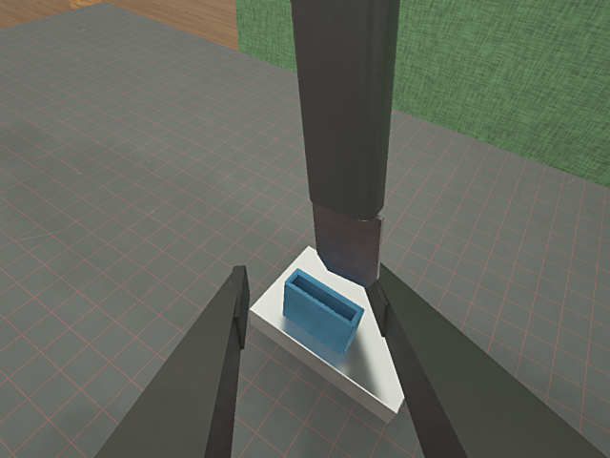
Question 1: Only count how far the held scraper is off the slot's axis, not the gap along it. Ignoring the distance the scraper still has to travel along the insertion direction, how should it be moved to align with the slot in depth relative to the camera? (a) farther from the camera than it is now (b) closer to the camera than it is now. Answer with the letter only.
b
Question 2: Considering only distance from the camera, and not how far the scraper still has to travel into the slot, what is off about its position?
It is too far from the camera
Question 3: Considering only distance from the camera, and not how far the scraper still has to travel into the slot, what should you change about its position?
Move it closer to the camera
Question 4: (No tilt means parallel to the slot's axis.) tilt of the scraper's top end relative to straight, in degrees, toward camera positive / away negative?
-3°
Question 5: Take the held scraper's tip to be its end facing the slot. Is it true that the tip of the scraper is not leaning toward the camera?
No
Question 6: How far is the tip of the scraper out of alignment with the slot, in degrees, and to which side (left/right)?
10 degrees, right
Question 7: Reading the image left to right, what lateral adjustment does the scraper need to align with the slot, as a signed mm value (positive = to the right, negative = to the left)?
-7.1 mm
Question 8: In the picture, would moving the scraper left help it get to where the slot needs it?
Yes
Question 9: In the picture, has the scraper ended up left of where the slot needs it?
No
